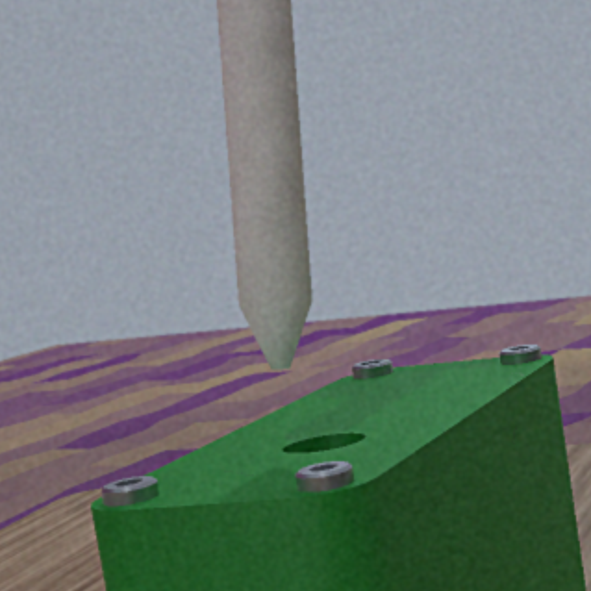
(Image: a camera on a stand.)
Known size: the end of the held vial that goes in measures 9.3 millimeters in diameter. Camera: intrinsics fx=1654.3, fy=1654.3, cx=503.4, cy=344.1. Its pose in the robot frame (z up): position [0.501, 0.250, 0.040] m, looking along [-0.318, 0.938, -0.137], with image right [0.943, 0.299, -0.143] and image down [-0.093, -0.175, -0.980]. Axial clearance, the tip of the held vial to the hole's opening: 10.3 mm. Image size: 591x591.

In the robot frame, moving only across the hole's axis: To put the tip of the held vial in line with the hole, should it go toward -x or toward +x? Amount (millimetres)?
+x, 3.6 mm
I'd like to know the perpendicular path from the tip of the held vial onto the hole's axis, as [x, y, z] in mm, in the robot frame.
[3.6, 1.6, 0.0]
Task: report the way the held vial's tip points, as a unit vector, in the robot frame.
[-0.04, -0.11, -0.99]
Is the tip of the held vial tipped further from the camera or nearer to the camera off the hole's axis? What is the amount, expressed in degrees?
Nearer, 5°
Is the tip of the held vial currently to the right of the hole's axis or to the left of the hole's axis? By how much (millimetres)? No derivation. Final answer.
Left, 3.9 mm
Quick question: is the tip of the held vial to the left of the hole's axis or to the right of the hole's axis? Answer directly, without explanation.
Left
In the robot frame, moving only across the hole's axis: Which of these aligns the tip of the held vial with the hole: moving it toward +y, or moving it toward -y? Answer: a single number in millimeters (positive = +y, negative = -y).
1.6
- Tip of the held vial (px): [280, 368]
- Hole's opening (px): [324, 442]
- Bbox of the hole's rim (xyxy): [282, 433, 365, 453]
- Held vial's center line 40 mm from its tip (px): [257, 53]
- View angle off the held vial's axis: 87°
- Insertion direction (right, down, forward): [0.14, 0.98, 0.14]
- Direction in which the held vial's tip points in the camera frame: [0.07, 1.00, 0.04]
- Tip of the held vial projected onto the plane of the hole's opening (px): [293, 447]
